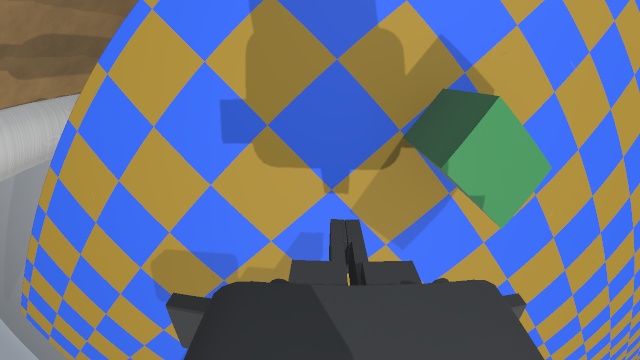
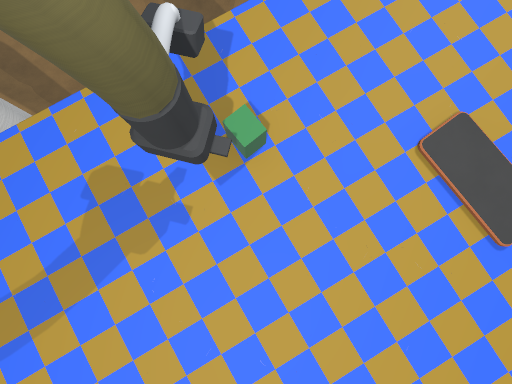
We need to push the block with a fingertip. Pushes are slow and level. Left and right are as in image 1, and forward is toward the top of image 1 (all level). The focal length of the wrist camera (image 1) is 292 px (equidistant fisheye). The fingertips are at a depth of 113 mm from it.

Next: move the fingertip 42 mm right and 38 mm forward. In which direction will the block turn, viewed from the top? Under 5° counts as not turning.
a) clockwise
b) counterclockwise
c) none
a

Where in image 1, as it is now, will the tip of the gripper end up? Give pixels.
(458, 142)
